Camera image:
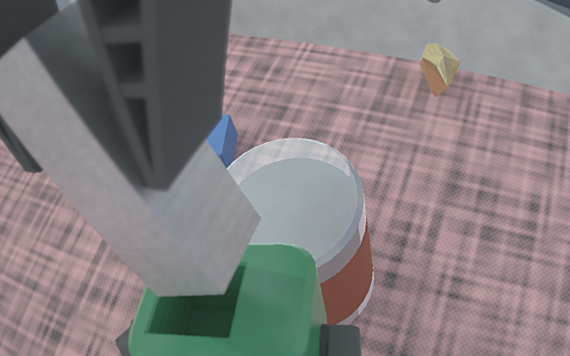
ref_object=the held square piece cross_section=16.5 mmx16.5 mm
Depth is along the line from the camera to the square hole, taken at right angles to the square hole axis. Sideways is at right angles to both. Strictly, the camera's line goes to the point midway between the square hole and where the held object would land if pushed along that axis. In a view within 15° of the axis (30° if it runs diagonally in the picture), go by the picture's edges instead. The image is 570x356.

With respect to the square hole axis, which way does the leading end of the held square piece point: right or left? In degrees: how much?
Right, 15°
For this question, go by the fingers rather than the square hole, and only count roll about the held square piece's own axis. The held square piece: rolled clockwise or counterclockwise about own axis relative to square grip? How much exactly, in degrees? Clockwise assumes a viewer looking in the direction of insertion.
0°
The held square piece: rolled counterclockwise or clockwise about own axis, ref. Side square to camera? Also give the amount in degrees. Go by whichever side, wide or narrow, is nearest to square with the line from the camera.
Counterclockwise, 36°
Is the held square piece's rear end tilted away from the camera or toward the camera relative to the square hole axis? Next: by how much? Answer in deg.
Away, 15°
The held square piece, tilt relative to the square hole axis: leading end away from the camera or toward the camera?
Toward
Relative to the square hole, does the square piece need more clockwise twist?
No.
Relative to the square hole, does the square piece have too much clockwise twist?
Yes.
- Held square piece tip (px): (208, 257)
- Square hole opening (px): (196, 297)
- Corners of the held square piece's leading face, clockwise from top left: (196, 228), (261, 218), (223, 294), (157, 296)
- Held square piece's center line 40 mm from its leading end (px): (63, 69)
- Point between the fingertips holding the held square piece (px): (117, 144)
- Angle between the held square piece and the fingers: 21°
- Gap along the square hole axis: 11.2 mm
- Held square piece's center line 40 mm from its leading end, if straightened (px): (131, 47)
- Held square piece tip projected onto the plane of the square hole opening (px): (224, 295)
